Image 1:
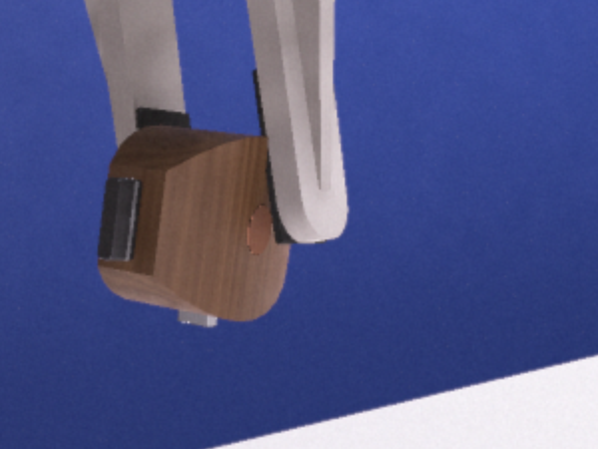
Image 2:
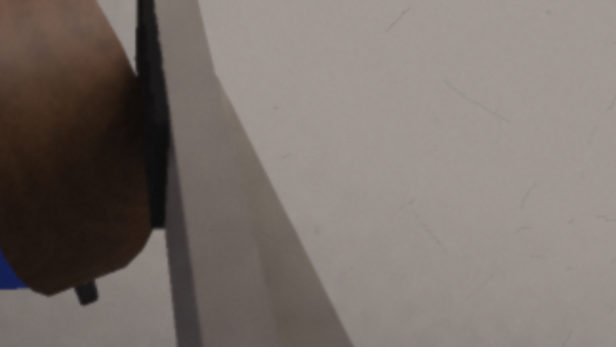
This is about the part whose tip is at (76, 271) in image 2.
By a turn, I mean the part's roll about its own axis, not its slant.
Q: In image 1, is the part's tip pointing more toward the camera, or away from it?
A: toward
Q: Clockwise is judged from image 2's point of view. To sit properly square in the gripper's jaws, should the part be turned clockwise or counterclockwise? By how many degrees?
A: 18 degrees clockwise
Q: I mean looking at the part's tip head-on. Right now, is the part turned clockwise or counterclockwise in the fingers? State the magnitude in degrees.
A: 18 degrees clockwise
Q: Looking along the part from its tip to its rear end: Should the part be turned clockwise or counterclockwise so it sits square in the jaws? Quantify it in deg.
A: 18 degrees counterclockwise
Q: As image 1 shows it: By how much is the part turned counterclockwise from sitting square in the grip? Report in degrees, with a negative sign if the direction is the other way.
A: -18
